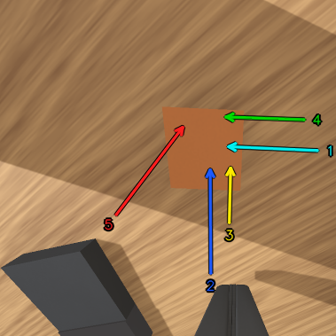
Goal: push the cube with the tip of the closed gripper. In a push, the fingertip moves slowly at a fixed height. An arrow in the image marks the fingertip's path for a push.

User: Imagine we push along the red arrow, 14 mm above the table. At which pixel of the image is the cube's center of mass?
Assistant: (208, 148)

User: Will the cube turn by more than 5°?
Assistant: Yes.
